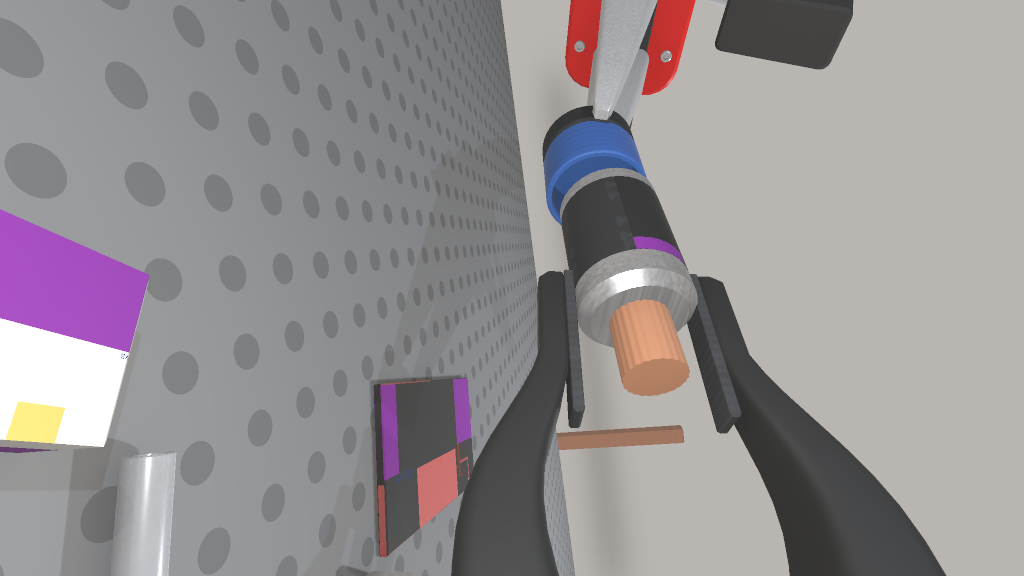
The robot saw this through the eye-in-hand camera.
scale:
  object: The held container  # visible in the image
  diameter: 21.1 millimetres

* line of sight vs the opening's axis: 37°
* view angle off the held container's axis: 38°
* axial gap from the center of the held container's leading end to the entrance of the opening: 10.5 mm
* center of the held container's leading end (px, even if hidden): (606,204)
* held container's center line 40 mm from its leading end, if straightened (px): (638,350)
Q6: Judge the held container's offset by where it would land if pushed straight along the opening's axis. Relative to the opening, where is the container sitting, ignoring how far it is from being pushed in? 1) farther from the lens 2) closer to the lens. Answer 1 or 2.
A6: 2
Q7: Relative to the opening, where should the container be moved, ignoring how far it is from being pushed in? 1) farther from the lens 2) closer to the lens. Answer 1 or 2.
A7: 1
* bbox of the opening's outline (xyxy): [551, 156, 642, 230]
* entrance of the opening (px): (596,196)
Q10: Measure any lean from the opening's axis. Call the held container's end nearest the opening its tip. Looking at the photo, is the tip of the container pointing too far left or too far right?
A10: It's pointing too far left.
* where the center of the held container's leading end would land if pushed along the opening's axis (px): (600,177)
